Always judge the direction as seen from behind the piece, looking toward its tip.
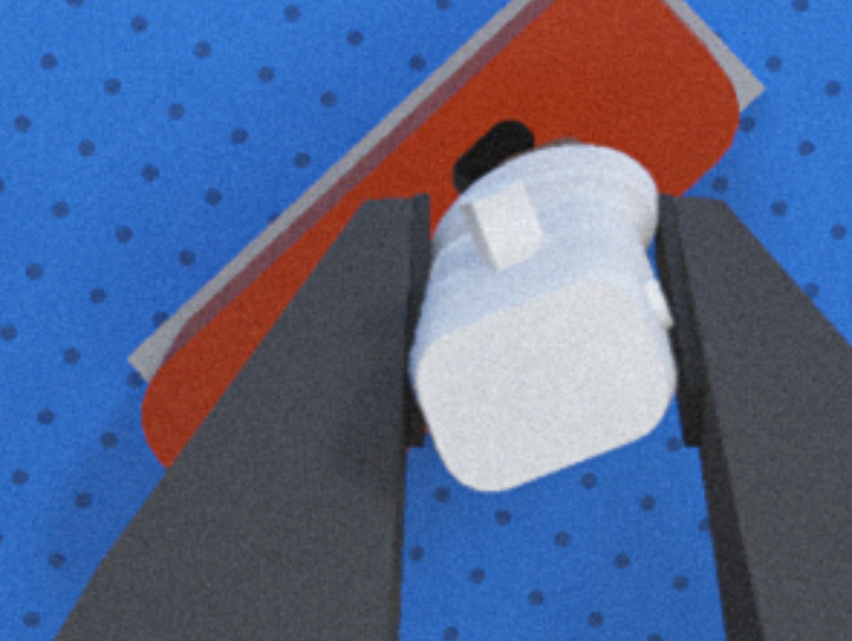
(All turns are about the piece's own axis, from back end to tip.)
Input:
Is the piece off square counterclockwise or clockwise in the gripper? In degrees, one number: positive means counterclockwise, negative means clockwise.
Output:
21
